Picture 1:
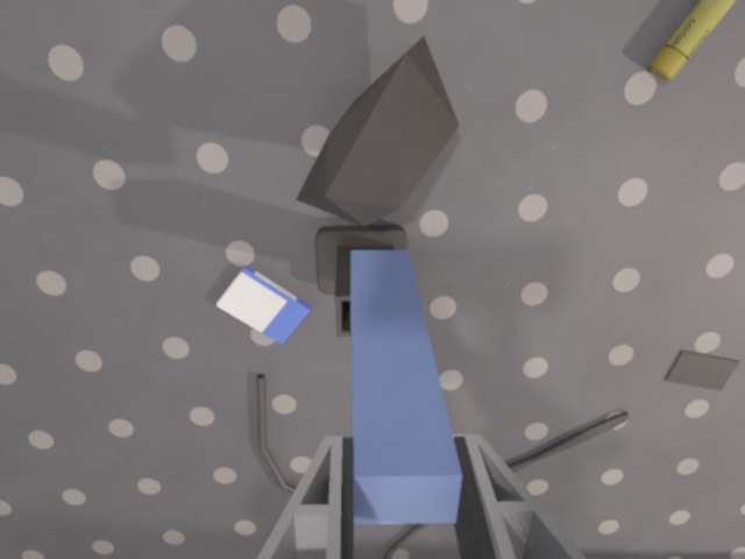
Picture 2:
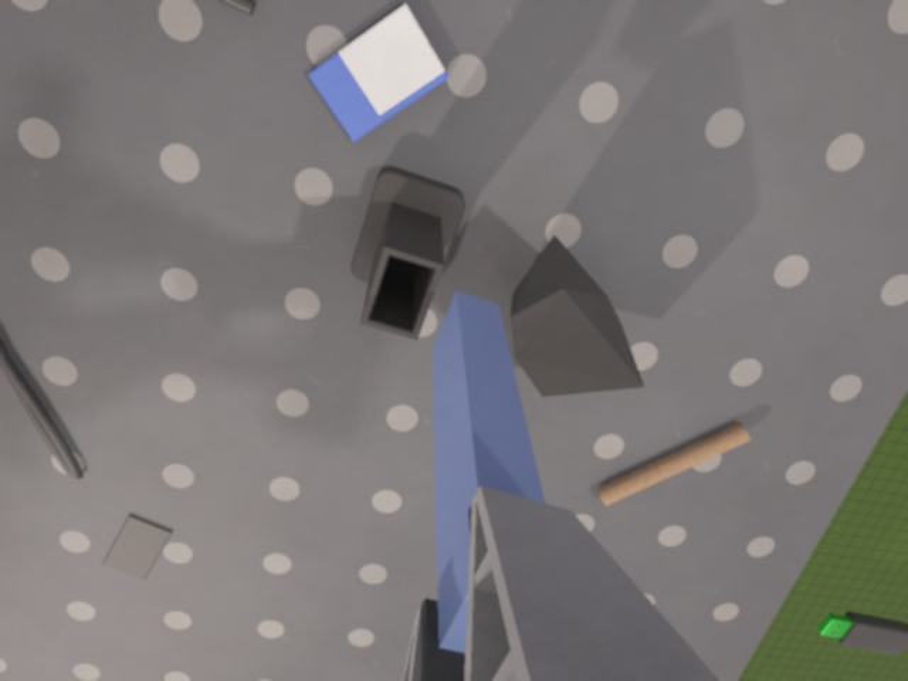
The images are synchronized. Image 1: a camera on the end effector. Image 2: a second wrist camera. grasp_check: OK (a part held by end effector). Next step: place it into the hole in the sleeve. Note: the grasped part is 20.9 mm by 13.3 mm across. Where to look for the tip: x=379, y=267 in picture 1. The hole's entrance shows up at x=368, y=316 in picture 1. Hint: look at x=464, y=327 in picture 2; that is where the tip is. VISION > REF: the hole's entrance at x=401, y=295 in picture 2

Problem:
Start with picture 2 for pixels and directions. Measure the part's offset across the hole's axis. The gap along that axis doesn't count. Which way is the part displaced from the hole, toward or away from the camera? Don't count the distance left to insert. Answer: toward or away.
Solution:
away

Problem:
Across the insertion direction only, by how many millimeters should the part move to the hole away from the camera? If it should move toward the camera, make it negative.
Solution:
-11 mm

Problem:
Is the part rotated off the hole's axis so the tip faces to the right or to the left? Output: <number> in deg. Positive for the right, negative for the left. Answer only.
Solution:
0

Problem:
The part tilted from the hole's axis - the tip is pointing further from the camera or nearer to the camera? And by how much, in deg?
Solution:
0°

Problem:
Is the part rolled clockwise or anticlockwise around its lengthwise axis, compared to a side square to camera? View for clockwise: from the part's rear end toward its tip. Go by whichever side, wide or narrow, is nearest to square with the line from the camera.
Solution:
Clockwise
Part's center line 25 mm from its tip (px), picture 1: x=383, y=300
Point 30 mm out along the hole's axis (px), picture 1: x=371, y=362
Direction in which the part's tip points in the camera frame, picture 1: [-0.04, -0.46, 0.89]
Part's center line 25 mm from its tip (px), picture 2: x=469, y=368
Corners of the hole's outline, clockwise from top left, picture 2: x=389, y=255, x=435, y=269, x=412, y=332, x=369, y=319
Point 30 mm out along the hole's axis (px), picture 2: x=397, y=342
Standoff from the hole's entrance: 0 mm
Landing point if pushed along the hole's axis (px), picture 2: x=464, y=326
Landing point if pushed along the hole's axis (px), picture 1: x=379, y=266
